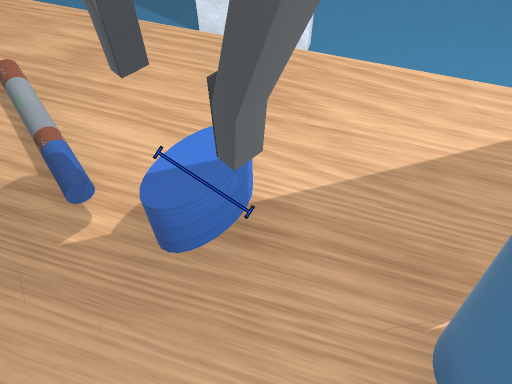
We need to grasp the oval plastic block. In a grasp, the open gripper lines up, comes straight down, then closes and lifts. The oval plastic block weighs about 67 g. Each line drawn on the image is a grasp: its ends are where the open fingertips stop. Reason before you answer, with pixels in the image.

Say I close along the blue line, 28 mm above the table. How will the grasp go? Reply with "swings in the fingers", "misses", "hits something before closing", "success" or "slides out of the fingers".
Open fingertips: [158, 152] and [249, 212]
Way in: clear.
The fingers overlap it by 13 mm from their tips.
Width at the pads: 34 mm
Once gripped, the pads press on it head-on.
Weight: about 67 g
Center of mass: [203, 187], 1 mm horizontally from the middle of where it's gripped
The pads can hold that.
Answer: success
